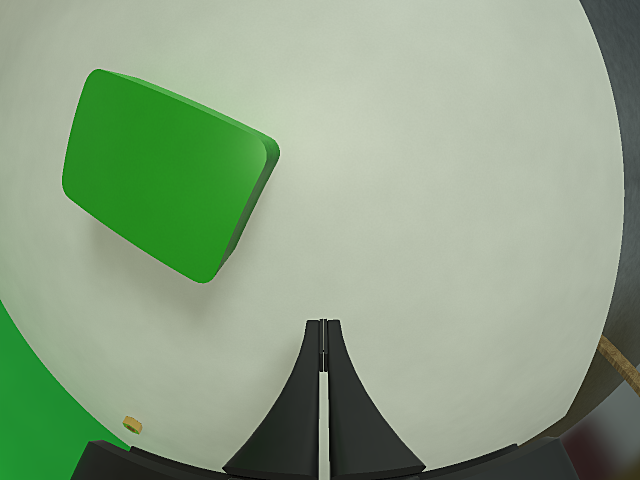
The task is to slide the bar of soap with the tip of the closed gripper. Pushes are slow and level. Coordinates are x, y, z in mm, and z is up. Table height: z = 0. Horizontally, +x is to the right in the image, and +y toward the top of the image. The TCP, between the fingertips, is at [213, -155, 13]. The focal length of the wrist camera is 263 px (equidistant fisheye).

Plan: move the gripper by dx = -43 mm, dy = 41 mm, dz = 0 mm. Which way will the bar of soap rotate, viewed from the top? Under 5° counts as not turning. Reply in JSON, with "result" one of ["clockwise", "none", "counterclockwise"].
{"result": "none"}
